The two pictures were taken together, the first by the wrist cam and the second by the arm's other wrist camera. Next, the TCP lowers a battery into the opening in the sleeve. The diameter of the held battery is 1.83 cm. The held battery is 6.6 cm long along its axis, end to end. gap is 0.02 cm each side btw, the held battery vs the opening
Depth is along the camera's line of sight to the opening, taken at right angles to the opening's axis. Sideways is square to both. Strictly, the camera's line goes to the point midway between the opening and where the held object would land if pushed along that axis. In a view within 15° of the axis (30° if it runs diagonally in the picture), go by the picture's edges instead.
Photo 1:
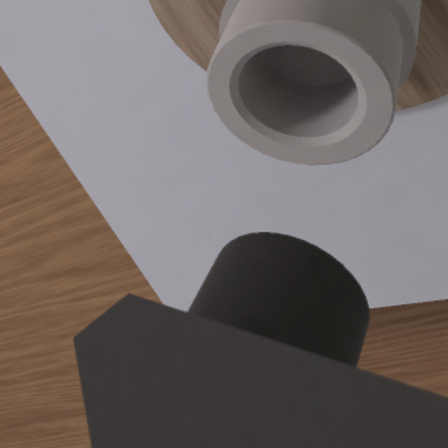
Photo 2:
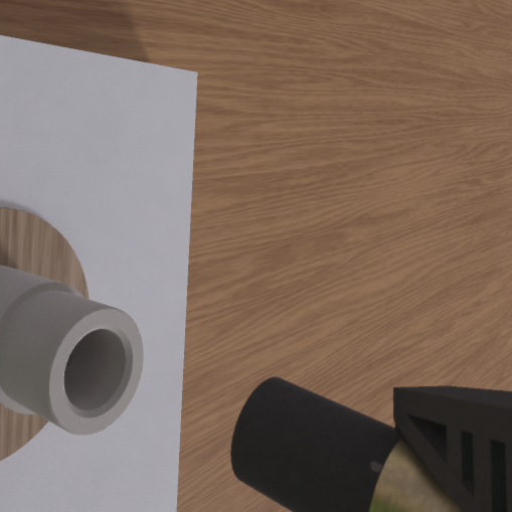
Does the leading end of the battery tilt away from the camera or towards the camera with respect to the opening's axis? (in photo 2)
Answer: towards
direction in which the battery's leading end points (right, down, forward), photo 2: [-0.71, -0.13, 0.69]
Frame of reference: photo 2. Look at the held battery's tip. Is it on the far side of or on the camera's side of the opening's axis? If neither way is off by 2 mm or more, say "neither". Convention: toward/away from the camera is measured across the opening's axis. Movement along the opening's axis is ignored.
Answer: camera's side
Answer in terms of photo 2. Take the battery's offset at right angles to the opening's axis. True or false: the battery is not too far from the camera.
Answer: True
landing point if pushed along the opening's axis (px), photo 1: (331, 108)
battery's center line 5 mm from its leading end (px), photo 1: (279, 314)
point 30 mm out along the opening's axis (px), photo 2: (197, 413)
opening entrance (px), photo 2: (99, 370)
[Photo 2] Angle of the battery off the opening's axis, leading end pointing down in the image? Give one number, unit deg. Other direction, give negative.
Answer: -4
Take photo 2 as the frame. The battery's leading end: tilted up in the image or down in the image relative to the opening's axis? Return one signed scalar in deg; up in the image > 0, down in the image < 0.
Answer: 4
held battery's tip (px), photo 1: (288, 291)
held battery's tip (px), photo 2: (260, 428)
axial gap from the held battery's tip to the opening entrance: 47.7 mm
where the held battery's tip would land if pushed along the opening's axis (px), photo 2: (87, 355)
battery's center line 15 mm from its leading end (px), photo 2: (340, 469)
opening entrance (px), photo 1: (295, 95)
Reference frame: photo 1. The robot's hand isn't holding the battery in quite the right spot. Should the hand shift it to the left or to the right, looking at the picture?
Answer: It should shift it to the left.
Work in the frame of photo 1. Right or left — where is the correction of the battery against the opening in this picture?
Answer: Left
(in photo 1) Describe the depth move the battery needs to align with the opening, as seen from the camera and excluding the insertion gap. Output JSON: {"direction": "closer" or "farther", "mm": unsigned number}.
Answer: {"direction": "closer", "mm": 0.7}
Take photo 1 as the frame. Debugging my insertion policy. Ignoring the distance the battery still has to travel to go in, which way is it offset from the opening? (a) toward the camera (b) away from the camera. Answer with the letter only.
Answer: b
